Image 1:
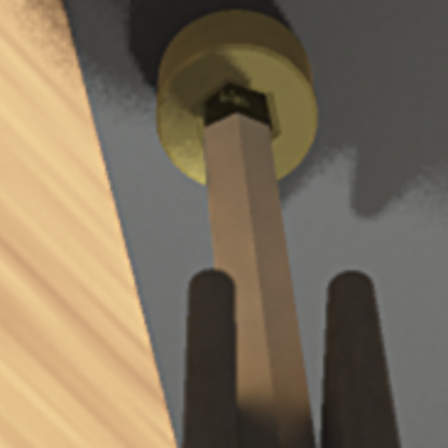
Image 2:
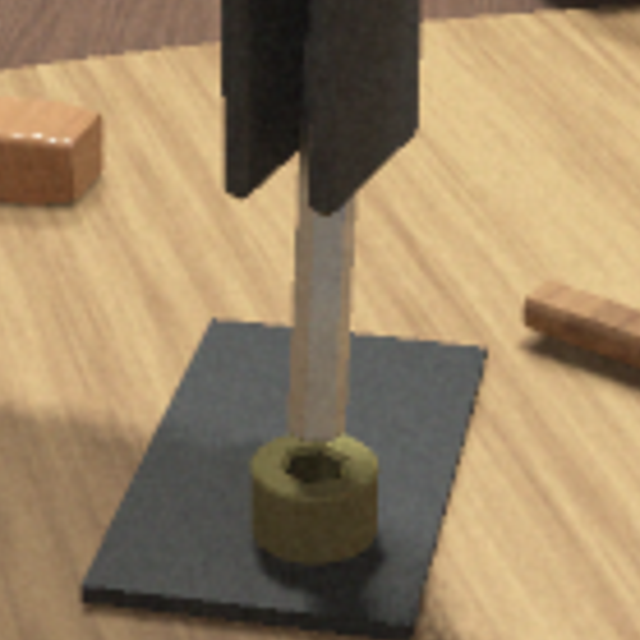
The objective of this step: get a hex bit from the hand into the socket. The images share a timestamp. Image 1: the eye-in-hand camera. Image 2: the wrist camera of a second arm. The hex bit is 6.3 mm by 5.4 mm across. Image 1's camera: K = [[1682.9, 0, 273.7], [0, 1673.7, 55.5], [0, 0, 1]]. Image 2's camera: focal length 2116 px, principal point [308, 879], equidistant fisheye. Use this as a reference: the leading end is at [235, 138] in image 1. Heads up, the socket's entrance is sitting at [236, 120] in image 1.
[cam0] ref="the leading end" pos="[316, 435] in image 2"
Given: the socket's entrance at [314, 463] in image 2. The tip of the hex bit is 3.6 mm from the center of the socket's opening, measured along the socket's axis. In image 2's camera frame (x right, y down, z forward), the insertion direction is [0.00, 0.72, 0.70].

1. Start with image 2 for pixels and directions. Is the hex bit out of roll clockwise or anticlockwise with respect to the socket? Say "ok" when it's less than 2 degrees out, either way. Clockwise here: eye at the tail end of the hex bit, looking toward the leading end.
Clockwise

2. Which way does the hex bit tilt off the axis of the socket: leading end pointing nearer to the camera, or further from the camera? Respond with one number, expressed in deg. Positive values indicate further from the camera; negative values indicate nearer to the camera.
-17

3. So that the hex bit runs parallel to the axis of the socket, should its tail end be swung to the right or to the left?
Left

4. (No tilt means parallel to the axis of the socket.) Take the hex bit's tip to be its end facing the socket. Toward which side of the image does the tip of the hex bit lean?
Left

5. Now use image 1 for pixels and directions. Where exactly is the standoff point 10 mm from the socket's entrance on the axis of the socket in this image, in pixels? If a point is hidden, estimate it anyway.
[237, 170]

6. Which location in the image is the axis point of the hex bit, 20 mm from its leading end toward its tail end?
[257, 312]

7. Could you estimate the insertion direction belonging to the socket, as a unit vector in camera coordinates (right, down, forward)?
[-0.03, -0.38, 0.93]

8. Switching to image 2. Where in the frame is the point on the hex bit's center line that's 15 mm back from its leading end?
[322, 300]

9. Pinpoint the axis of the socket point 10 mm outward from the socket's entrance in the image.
[315, 385]

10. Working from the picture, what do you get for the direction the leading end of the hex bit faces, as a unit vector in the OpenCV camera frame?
[-0.04, 0.88, 0.47]

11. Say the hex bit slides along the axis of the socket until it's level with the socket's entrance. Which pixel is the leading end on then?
[315, 462]

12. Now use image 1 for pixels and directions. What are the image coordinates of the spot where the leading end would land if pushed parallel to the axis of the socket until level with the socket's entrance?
[235, 121]
